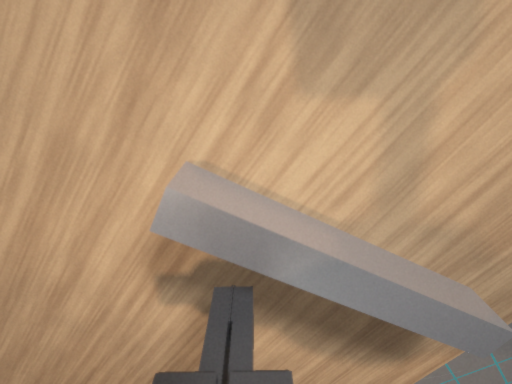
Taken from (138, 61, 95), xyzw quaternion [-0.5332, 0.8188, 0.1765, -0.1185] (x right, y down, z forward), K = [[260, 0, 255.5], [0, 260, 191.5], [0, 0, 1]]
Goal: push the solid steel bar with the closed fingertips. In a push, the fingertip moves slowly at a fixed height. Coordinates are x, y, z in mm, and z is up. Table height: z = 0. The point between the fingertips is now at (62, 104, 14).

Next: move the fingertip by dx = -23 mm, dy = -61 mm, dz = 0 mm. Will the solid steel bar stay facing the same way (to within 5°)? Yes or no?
No

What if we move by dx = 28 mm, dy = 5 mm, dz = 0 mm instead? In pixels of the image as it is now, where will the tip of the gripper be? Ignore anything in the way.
(191, 254)

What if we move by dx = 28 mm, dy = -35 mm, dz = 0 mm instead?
(287, 218)
